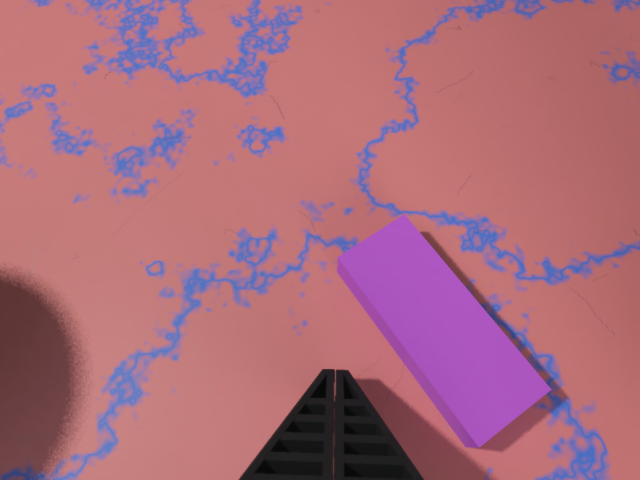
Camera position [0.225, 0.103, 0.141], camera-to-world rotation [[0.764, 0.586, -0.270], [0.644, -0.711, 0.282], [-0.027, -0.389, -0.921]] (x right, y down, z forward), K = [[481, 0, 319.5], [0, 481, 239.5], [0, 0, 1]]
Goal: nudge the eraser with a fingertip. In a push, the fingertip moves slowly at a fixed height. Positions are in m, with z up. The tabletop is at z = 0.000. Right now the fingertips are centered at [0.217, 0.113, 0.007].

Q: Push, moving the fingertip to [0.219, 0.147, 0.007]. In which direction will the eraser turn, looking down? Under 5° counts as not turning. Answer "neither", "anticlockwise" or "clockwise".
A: clockwise
